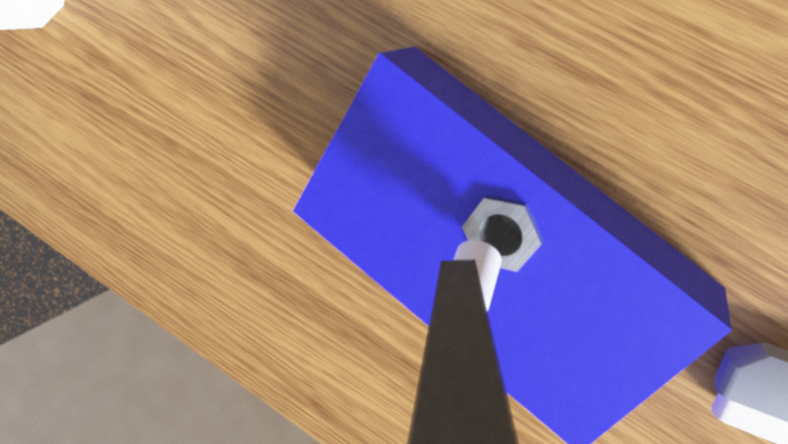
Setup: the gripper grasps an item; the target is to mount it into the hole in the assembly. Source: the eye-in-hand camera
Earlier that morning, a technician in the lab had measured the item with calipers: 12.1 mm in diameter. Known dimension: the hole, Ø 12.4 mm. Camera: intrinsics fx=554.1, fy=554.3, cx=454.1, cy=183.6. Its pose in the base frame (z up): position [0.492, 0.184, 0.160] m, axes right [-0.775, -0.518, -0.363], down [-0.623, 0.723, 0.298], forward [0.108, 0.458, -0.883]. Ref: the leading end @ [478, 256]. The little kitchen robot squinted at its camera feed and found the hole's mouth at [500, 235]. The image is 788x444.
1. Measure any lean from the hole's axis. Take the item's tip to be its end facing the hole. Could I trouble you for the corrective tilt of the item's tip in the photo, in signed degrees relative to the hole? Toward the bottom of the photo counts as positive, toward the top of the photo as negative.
+21°
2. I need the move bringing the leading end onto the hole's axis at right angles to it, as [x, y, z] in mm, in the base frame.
[-1.1, -5.4, 0.0]
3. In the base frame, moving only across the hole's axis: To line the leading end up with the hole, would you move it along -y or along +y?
-y
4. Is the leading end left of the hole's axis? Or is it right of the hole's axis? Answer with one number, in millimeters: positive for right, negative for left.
-3.9
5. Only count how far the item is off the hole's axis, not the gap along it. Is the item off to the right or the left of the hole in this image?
The left
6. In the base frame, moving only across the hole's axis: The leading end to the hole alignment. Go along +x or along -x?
-x
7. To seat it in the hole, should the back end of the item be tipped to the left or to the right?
left
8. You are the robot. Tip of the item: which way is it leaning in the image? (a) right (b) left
b
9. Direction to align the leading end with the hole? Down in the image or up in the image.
up
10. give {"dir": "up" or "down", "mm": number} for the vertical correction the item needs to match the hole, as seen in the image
{"dir": "up", "mm": 3.8}
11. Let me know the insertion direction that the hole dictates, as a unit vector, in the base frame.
[0.00, 0.00, -1.00]
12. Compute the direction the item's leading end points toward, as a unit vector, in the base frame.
[0.27, -0.25, -0.93]
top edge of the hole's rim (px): [501, 214]
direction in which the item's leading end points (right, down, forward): [0.26, -0.63, 0.73]
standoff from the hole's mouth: 7.0 mm
